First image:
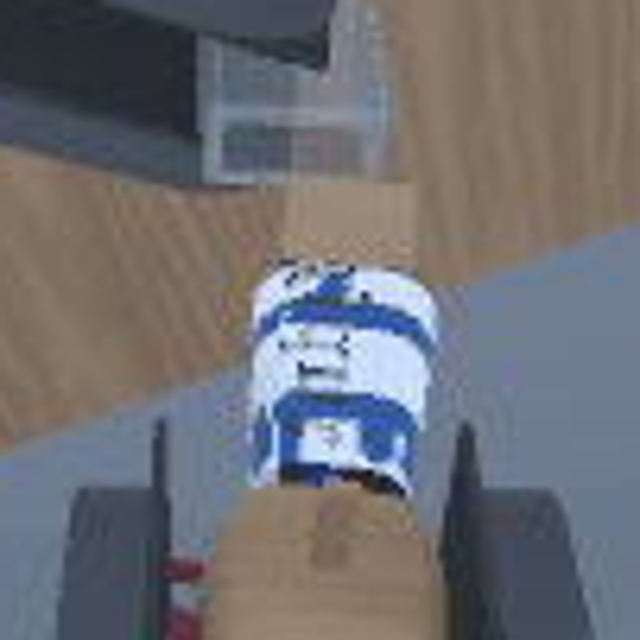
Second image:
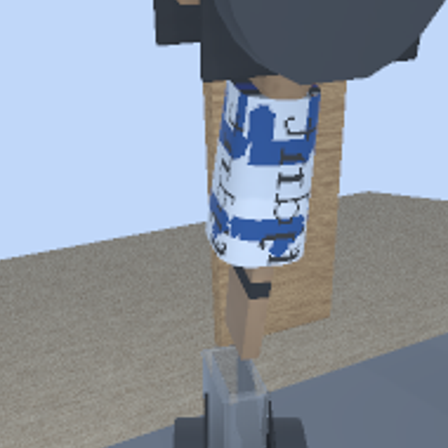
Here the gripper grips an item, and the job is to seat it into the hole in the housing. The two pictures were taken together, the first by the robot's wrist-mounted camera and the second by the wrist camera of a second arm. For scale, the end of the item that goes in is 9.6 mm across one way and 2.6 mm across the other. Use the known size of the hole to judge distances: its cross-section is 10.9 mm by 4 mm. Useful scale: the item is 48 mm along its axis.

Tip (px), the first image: (351, 193)
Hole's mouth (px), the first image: (294, 150)
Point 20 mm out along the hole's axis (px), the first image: (310, 321)
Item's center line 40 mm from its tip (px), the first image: (322, 609)
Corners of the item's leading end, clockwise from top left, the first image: (293, 173), (413, 185), (408, 212), (290, 200)
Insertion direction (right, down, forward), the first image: [-0.02, -0.78, 0.63]
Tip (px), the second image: (241, 339)
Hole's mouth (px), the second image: (234, 370)
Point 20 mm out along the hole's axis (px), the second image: (236, 228)
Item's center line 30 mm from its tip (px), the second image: (270, 107)
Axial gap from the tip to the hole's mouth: 2.0 mm
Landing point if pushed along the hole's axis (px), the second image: (240, 351)
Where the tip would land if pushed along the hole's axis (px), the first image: (349, 177)
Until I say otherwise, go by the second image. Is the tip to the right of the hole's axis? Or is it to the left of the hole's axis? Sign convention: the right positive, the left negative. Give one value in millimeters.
0.9
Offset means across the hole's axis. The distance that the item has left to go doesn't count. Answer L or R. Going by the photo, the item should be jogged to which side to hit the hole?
L
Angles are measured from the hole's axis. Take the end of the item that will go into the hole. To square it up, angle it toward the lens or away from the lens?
Toward the lens
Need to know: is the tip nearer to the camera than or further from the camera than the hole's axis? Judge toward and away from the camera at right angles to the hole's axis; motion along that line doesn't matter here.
Further
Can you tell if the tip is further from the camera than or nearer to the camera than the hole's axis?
Further
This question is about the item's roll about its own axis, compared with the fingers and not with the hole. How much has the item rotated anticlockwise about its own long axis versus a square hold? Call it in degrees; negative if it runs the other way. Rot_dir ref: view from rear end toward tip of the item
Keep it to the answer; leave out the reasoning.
-3
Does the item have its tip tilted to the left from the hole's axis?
Yes
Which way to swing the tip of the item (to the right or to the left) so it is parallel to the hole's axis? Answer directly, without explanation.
Right
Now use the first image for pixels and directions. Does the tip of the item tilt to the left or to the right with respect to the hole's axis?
Right
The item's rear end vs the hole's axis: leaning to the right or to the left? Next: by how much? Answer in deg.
Left, 7°
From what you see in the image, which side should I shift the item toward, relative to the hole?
The left
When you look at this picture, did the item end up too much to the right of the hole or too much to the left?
right
